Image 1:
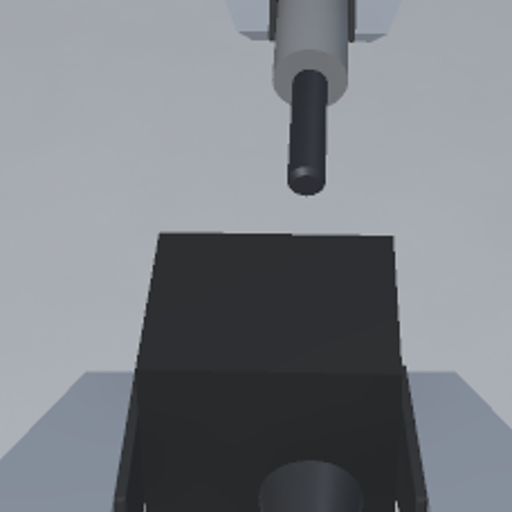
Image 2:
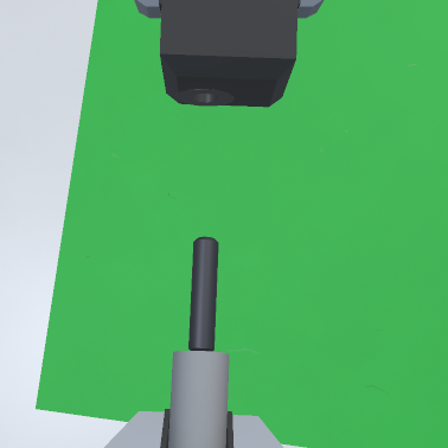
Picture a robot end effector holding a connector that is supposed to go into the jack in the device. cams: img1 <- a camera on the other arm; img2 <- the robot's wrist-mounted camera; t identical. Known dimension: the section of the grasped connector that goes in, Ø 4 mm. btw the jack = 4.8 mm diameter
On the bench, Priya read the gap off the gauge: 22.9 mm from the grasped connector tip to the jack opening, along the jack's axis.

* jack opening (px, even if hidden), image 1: [313, 334]
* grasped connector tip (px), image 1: [306, 185]
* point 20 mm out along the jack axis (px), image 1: [315, 207]
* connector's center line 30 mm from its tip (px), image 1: [312, 19]
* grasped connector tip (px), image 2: [206, 238]
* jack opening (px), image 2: [204, 97]
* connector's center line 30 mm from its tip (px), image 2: [197, 433]
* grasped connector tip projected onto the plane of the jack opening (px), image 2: [211, 96]
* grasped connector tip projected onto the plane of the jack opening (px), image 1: [302, 328]
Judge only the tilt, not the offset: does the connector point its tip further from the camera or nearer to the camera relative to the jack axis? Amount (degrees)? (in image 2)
further, 7.5°
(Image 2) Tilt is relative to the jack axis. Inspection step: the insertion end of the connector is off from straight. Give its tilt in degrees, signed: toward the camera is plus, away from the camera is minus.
-7.5°
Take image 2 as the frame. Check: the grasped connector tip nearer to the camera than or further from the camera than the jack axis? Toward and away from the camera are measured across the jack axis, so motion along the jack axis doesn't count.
nearer
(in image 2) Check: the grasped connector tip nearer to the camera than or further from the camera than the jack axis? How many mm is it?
nearer, 0.8 mm
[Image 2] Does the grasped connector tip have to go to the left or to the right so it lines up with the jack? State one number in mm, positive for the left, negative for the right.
1.0
